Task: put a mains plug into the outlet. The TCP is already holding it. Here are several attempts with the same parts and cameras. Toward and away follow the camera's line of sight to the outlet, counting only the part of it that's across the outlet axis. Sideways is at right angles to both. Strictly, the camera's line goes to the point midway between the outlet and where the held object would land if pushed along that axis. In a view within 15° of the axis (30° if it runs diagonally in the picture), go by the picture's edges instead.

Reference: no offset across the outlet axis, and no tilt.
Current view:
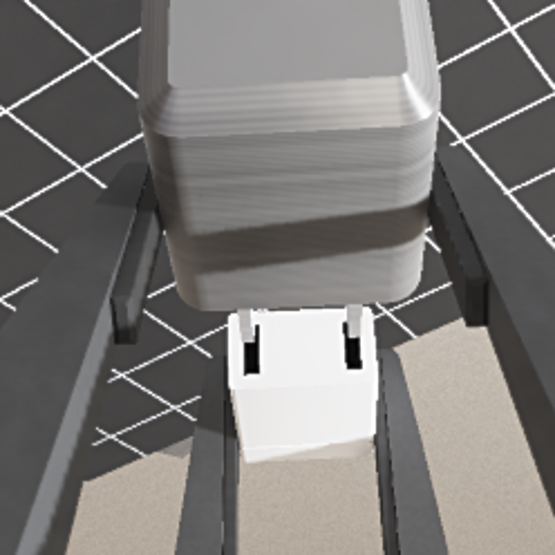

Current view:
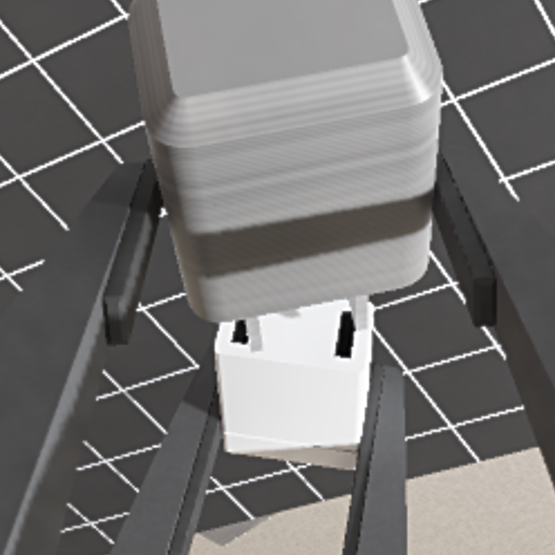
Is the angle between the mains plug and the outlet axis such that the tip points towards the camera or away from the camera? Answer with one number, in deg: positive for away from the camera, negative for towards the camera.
7
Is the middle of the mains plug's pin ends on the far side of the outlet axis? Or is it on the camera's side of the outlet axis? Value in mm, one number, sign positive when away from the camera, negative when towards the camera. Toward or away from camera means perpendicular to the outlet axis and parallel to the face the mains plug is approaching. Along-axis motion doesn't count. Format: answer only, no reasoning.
-1.4
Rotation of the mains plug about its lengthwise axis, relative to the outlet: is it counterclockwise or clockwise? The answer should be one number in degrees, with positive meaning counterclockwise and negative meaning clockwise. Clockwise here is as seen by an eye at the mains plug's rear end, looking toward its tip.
20
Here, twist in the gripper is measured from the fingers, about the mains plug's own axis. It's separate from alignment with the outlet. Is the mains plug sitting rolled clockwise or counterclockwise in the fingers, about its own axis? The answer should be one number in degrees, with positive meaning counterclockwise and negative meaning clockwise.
9
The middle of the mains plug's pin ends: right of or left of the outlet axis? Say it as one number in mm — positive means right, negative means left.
1.2
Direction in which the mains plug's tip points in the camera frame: [0.06, 0.61, 0.79]

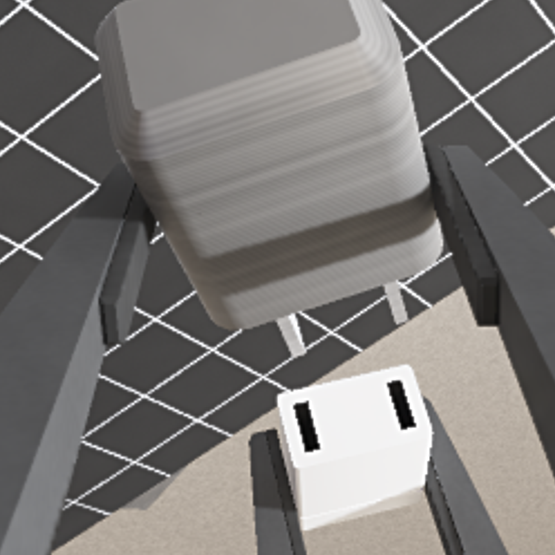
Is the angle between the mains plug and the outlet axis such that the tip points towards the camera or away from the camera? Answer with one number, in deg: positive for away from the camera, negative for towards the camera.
-1
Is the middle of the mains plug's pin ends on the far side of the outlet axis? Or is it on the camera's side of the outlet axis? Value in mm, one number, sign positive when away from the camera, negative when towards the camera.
4.1
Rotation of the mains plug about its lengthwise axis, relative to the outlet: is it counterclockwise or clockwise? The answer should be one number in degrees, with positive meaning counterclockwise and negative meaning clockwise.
0
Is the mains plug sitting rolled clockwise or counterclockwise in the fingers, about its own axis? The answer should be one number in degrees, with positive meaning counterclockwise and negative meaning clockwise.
11
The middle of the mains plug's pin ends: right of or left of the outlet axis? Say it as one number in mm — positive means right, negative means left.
-1.4
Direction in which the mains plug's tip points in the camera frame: [0.23, 0.60, 0.77]

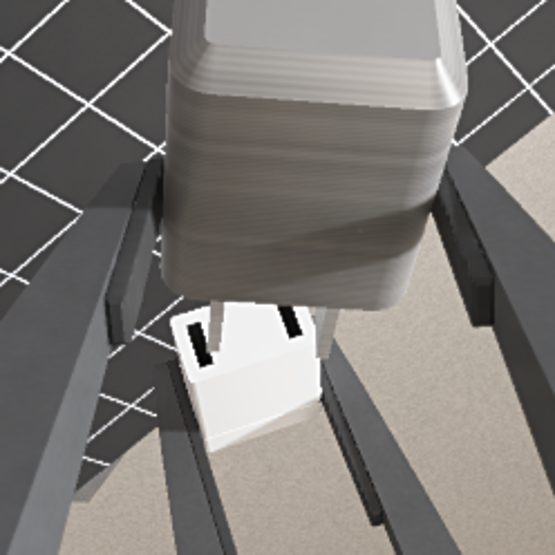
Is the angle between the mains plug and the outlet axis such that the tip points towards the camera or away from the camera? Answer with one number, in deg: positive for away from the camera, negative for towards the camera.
-4
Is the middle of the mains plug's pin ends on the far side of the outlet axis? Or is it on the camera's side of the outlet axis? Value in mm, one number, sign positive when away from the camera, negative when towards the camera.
-10.7
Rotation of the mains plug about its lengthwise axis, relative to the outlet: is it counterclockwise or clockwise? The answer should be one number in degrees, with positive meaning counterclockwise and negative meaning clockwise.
-19
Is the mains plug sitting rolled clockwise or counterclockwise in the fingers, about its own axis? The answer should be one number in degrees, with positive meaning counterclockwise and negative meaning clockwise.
-2
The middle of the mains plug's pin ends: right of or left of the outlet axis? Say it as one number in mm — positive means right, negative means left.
2.9
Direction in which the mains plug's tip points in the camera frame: [-0.09, 0.67, 0.73]

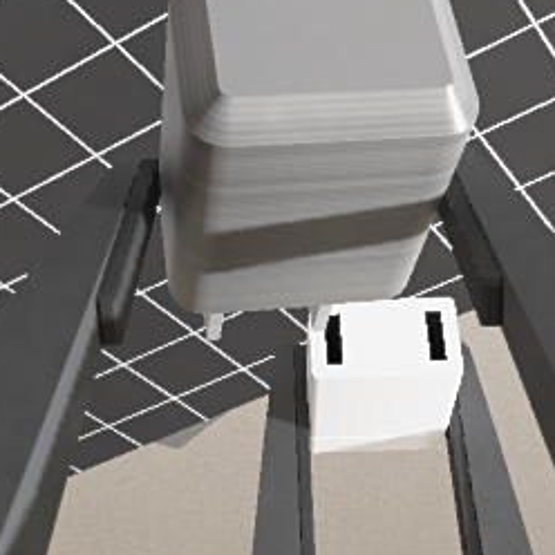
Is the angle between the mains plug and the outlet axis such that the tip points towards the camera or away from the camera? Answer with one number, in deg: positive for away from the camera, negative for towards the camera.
1
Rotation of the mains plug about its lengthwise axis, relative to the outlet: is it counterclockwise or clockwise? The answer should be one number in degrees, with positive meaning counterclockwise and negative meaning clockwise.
6
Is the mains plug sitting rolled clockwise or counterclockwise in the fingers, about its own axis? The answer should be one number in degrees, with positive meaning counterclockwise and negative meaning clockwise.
6
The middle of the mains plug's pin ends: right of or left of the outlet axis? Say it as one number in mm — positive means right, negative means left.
-15.1
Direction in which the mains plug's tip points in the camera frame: [-0.11, 0.58, 0.81]

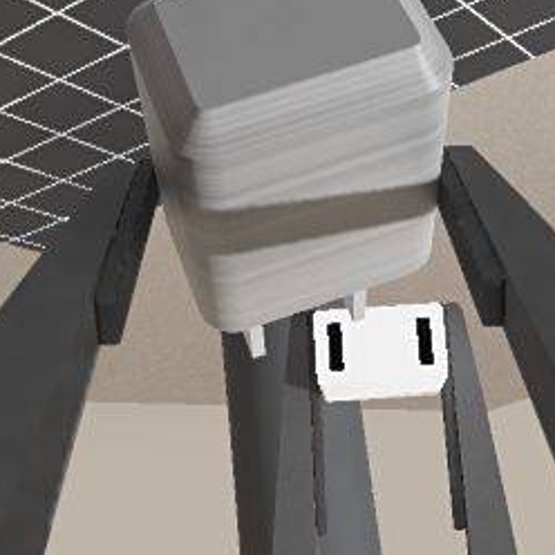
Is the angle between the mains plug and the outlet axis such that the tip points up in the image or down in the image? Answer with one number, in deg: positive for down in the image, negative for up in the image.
19
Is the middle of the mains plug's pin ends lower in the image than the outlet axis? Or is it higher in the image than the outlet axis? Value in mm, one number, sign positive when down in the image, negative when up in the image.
0.7
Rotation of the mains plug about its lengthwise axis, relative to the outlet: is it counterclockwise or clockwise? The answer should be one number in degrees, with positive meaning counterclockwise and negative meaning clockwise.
18
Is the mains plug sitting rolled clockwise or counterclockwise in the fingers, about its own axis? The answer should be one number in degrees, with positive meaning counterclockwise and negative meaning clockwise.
18
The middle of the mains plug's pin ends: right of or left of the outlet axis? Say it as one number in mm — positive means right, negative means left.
-9.8
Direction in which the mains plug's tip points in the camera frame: [0.04, 0.60, 0.80]

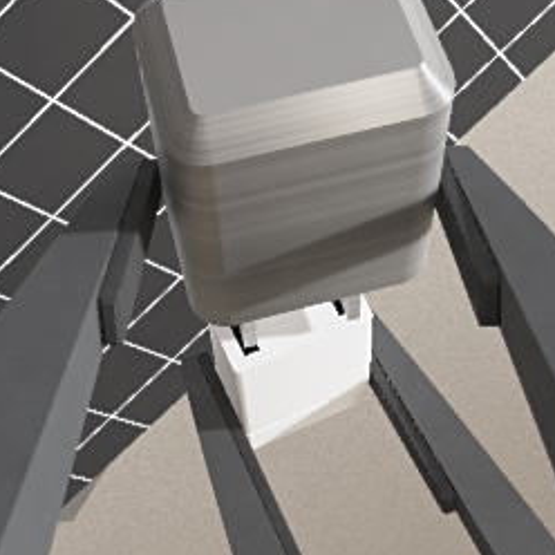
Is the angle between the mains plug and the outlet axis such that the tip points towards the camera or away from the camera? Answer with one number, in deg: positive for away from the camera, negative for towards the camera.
2
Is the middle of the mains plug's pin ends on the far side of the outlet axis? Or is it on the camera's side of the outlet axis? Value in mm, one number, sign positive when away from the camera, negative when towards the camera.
-1.5
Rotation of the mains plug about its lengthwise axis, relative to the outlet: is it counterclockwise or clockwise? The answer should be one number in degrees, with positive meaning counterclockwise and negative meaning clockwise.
-9
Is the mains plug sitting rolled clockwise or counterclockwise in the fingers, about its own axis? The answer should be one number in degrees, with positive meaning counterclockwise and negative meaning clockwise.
13
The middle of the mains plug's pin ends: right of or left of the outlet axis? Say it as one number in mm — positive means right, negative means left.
0.9
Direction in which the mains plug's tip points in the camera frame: [0.02, 0.57, 0.82]

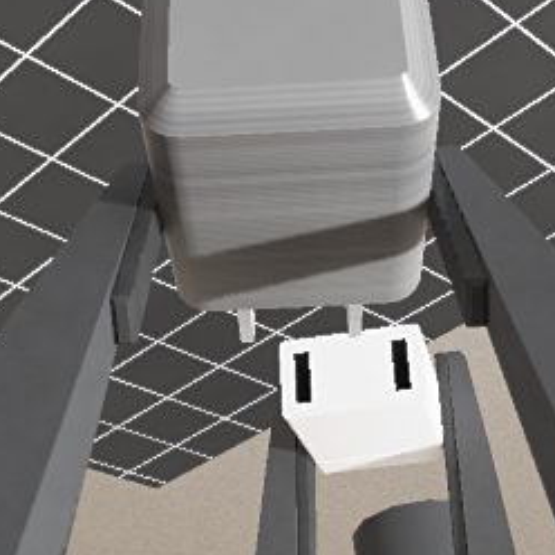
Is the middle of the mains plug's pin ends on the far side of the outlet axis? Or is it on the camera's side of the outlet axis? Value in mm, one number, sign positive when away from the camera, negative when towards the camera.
3.7
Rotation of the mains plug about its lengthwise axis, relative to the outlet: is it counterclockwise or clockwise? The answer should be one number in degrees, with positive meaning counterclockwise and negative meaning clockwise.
0
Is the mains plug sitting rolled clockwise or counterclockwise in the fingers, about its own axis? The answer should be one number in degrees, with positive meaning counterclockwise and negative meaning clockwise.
0
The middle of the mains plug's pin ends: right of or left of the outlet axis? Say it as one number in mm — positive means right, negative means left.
-2.6
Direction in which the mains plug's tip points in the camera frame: [0.04, 0.60, 0.80]
